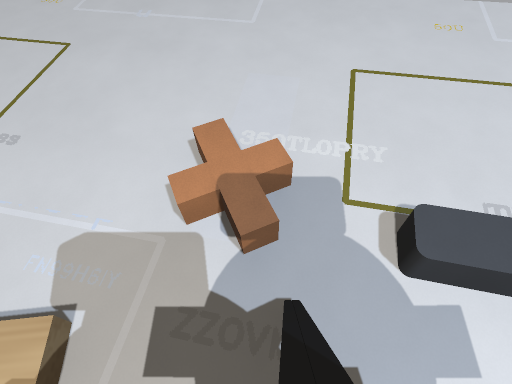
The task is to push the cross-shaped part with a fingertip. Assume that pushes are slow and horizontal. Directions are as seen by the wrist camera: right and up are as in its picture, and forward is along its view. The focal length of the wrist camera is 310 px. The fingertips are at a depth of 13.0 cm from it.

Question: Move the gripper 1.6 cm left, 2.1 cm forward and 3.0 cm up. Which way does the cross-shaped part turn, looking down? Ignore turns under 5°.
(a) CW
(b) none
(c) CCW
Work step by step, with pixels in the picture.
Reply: The push goes from (291, 304) to (253, 227).
In the picture, it goes mostly up.
The center of mass is at (232, 180). Projected to the push's height, it's at (233, 185).
The push's line passes through the center of mass.
Pushing up, through the center of mass, slides it with almost no turn.
Answer: b
